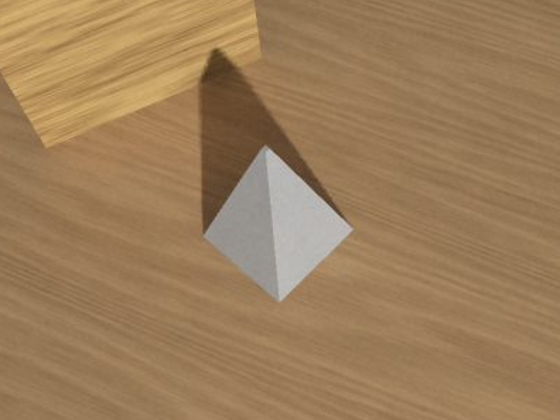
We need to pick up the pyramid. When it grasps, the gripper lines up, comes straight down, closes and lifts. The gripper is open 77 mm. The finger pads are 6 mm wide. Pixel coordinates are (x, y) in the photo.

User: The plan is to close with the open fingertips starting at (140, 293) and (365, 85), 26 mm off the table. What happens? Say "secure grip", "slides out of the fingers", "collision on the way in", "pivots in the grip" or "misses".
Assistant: secure grip
